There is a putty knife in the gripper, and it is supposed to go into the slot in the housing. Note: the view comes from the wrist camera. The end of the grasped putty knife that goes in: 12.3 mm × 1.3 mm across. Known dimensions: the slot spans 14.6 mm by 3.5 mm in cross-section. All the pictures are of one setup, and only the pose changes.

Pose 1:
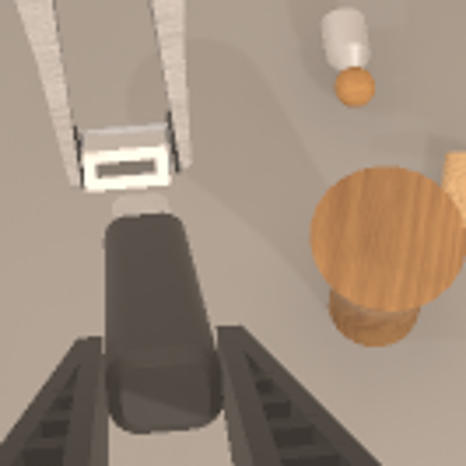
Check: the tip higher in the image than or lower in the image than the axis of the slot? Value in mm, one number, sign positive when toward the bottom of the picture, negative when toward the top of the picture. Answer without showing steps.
2.9
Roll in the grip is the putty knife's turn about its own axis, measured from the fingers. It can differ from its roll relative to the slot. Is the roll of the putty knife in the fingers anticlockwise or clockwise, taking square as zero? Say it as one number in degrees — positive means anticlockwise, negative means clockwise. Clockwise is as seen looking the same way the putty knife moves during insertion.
0
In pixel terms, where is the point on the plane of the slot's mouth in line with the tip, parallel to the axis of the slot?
[138, 180]
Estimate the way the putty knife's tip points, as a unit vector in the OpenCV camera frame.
[-0.01, -0.27, 0.96]

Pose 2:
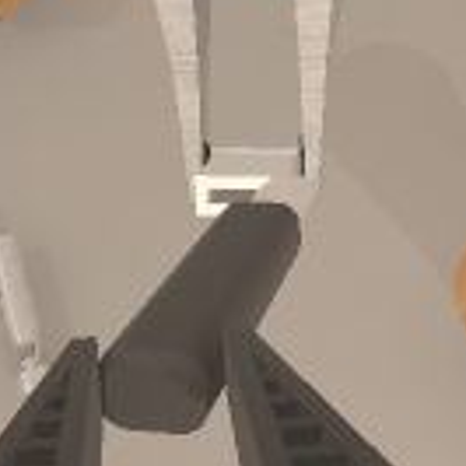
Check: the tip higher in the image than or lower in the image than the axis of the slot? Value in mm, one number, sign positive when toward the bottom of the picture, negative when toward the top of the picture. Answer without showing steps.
-7.0
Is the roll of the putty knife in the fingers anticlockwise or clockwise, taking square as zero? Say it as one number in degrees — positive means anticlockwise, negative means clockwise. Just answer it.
-2
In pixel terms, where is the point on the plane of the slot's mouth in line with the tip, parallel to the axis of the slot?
[300, 171]
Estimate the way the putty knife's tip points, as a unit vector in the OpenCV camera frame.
[0.31, -0.30, 0.90]

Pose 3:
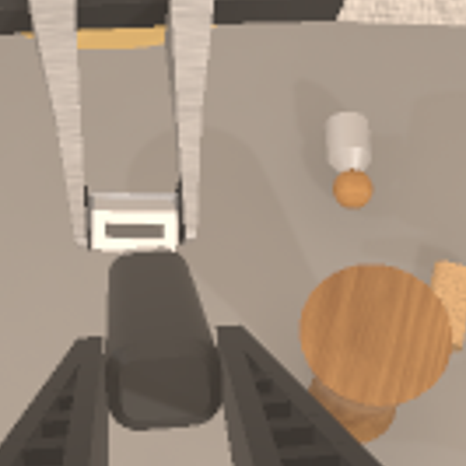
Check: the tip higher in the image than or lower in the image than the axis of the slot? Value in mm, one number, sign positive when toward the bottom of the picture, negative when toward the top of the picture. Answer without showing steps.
1.2
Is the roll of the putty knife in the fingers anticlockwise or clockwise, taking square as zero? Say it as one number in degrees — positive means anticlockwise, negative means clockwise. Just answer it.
0
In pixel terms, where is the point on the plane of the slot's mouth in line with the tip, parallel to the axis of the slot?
[142, 235]
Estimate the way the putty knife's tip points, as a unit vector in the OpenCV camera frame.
[0.00, -0.15, 0.99]

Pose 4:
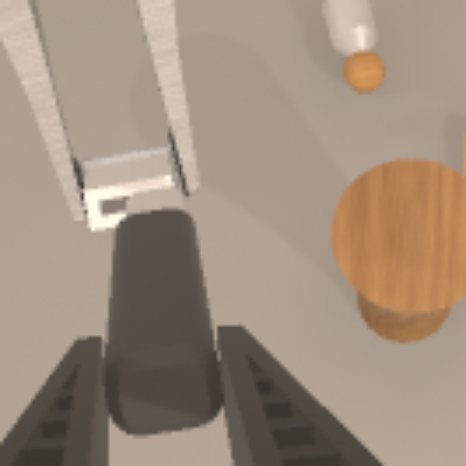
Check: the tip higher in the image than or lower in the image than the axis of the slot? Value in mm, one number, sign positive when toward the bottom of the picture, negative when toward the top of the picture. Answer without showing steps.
-3.4
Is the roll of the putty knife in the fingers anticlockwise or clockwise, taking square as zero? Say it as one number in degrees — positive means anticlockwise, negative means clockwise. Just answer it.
5
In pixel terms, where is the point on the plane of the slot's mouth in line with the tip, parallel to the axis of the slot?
[153, 189]
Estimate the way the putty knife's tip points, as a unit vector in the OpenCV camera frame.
[0.02, -0.28, 0.96]

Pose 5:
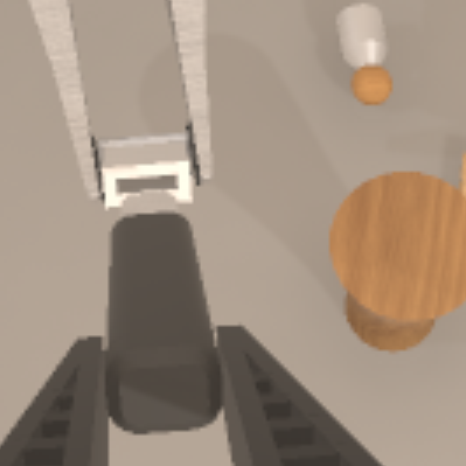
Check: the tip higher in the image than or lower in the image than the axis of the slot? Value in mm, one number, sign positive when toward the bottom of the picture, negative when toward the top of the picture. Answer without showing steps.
0.0
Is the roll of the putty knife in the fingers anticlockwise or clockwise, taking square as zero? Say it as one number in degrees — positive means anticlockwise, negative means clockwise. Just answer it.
0
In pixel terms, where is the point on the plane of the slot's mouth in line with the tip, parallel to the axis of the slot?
[147, 184]
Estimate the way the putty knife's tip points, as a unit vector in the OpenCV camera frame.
[0.01, -0.27, 0.96]

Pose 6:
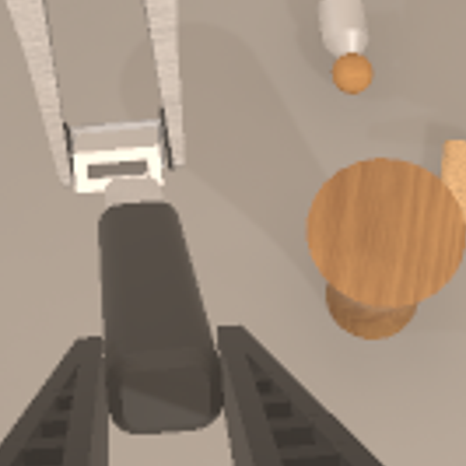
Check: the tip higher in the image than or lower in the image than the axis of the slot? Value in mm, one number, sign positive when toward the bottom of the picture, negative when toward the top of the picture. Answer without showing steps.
-0.4
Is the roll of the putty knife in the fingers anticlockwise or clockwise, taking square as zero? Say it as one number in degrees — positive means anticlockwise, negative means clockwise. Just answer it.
0
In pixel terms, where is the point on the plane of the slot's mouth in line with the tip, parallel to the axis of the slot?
[130, 168]
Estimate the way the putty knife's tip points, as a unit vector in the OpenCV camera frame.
[-0.03, -0.30, 0.95]

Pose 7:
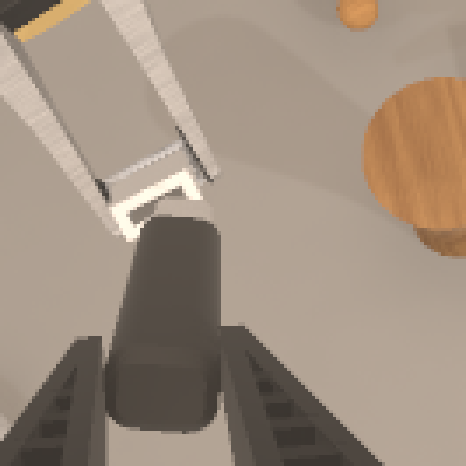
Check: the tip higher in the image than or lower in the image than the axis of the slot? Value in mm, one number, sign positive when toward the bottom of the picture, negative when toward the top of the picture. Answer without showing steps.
-4.2
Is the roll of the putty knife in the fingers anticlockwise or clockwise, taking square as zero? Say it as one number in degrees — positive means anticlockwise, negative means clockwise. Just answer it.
-8
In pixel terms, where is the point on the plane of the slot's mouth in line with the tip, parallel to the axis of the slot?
[182, 189]
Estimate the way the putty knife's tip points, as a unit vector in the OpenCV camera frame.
[0.08, -0.26, 0.96]

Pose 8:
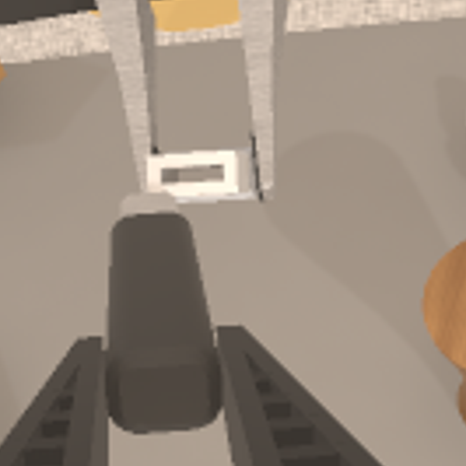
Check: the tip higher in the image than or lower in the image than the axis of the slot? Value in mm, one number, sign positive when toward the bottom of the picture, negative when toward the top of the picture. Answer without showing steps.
4.6
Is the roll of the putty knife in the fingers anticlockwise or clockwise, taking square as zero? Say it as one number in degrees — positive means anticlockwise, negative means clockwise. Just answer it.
0
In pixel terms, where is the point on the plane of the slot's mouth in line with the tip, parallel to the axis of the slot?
[148, 194]
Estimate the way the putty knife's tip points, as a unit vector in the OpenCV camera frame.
[0.01, -0.27, 0.96]
